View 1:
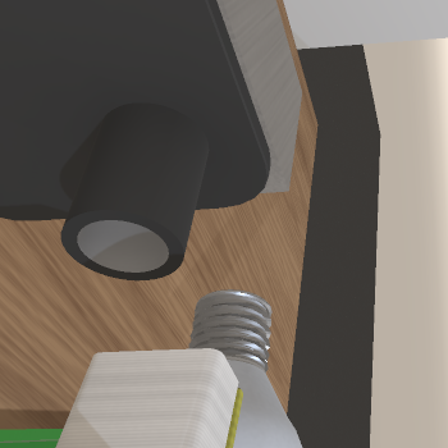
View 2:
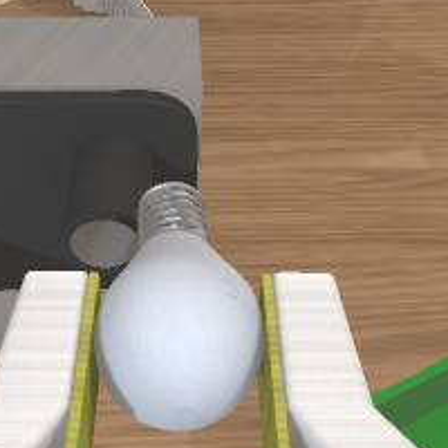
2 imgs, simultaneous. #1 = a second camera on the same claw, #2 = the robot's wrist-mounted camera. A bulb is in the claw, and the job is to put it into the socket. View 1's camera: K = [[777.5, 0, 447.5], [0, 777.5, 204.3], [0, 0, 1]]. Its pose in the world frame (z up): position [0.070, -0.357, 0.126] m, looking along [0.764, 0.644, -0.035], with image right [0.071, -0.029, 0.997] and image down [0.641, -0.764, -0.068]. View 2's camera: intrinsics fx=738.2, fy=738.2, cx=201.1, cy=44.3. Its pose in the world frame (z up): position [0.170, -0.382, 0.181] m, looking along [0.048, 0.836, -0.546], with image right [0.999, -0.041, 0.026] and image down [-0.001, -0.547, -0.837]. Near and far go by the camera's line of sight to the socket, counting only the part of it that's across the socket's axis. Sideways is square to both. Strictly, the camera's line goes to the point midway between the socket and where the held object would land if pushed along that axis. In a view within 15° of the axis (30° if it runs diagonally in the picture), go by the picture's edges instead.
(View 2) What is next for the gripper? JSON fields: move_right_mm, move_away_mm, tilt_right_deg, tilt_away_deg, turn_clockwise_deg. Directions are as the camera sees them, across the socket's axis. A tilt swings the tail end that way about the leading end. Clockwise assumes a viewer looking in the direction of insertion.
{"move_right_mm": -11.7, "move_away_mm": 14.3, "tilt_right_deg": -2, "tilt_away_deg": 2, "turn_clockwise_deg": 0}

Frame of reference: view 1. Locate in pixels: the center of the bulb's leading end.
(234, 307)

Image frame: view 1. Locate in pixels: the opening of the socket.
(123, 247)

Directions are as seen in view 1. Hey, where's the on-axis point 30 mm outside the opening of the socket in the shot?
(65, 441)

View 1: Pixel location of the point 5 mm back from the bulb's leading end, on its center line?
(231, 336)

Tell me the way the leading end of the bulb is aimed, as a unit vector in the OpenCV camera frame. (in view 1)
[-0.07, -0.79, 0.62]

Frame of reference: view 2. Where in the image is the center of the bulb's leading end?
(171, 205)

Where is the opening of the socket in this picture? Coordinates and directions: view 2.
(104, 244)

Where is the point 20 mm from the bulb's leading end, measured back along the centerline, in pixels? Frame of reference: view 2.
(177, 298)

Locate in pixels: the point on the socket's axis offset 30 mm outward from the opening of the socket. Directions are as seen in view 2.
(91, 394)

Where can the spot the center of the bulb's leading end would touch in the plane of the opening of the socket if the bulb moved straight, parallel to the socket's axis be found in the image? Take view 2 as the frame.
(171, 190)

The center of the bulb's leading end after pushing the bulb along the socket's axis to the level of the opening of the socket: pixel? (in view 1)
(237, 288)

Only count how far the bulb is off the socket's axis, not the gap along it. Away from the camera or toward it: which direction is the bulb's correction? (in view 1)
Toward the camera.
